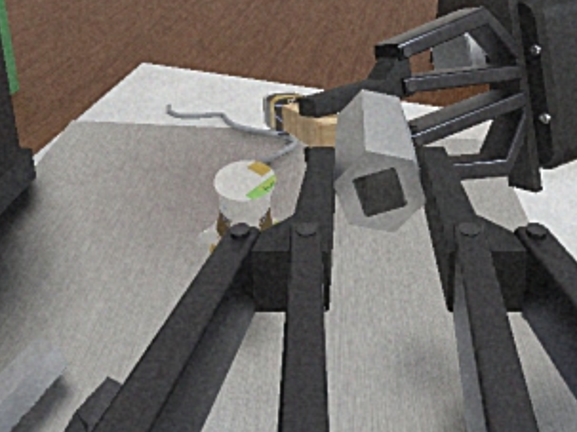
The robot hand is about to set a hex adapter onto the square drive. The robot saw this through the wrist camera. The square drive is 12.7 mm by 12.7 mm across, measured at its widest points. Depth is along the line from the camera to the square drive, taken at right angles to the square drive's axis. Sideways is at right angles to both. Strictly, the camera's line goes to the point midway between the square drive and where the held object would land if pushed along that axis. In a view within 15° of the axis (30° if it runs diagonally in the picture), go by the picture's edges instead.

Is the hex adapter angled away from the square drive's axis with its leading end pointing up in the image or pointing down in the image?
Up
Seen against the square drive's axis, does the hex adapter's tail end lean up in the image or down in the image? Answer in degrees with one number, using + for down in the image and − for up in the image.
23.4
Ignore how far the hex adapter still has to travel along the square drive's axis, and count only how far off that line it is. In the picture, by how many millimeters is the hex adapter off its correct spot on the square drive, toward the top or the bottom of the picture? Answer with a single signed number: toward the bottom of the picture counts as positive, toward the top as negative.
-10 mm
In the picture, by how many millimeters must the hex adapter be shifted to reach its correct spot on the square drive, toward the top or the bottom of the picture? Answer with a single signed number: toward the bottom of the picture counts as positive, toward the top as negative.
+10 mm
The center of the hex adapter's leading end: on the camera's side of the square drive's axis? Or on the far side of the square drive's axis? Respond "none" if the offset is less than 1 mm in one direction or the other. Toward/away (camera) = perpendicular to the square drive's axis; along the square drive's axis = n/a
Far side
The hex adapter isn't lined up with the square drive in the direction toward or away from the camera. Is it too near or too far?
Too far
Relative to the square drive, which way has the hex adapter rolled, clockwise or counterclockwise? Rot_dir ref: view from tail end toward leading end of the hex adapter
Counterclockwise
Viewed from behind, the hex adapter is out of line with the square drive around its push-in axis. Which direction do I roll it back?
Clockwise
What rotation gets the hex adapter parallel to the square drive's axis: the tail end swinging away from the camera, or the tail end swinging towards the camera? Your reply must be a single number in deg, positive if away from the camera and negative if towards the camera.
10.6
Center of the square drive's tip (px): (333, 135)
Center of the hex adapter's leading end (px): (373, 122)
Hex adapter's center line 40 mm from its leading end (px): (378, 178)
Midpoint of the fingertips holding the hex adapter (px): (377, 169)
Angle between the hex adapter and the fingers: 0.0°
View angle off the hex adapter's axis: 24.8°
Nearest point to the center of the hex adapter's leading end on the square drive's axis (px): (341, 139)
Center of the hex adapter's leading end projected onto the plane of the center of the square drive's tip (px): (364, 119)
